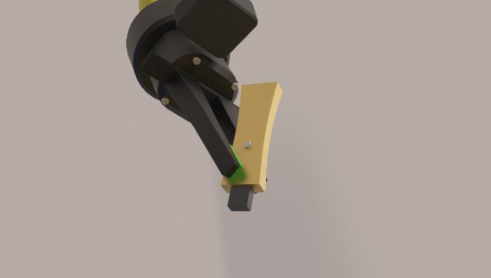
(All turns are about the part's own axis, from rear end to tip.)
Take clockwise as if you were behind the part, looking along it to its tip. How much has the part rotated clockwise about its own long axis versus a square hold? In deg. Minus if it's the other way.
-27
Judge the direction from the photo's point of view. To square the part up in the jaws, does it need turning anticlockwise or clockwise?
Anticlockwise
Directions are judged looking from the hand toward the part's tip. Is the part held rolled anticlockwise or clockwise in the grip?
Anticlockwise
